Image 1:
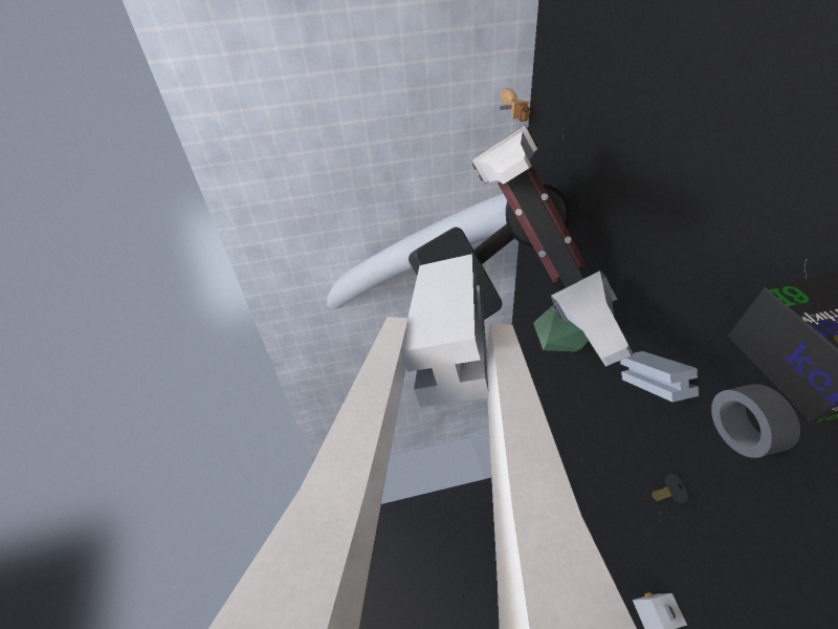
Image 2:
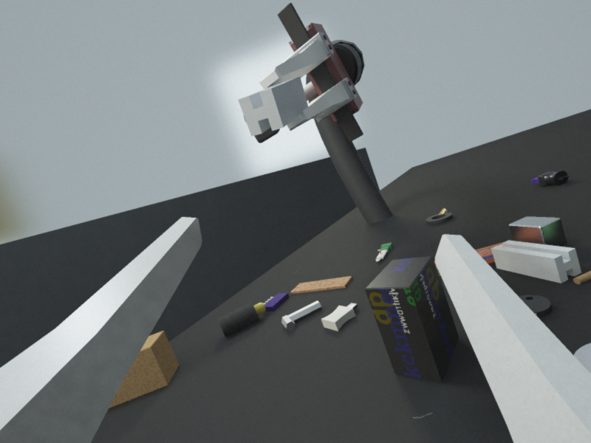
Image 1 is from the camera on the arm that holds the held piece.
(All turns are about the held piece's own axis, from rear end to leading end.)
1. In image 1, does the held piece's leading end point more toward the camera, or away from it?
away

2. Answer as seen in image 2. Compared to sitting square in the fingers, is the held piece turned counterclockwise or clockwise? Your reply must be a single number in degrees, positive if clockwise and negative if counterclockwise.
17
